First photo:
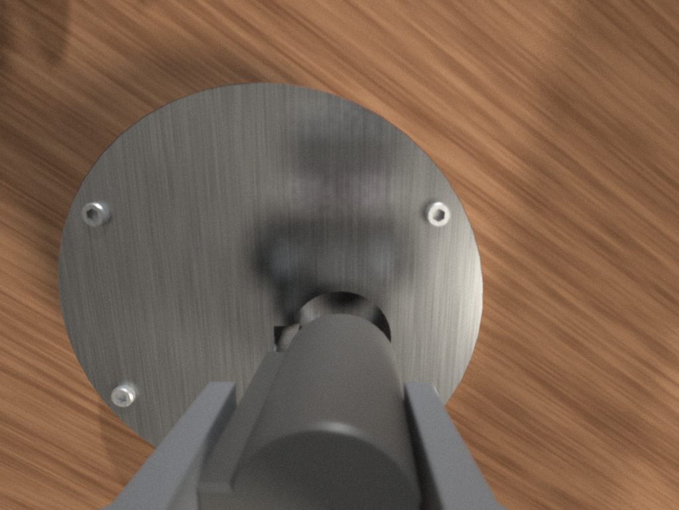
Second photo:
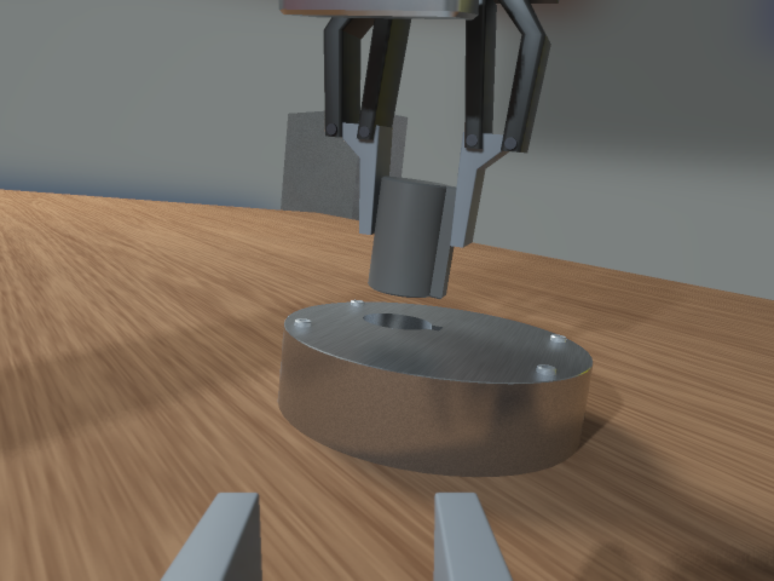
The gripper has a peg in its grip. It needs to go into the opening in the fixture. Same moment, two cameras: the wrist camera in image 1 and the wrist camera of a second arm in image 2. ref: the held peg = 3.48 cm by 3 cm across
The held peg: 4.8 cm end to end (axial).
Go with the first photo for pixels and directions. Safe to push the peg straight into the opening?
Not yet. Tilt the peg's tail end 3 deg to the right and 3 deg away from the viewer, pivoting on its leading end. Then push it straight in.
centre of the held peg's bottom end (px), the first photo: (340, 365)
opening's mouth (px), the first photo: (340, 339)
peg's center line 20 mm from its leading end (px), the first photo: (335, 407)
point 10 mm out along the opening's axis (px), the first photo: (340, 355)
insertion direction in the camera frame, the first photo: [0.00, -0.24, 0.97]
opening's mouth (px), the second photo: (397, 321)
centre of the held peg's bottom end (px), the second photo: (401, 289)
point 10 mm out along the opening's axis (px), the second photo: (399, 299)
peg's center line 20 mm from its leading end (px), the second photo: (407, 245)
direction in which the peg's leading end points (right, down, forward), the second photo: [-0.13, 0.96, 0.23]
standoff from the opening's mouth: 14.5 mm
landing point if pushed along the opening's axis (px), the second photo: (397, 320)
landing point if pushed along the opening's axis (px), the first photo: (341, 340)
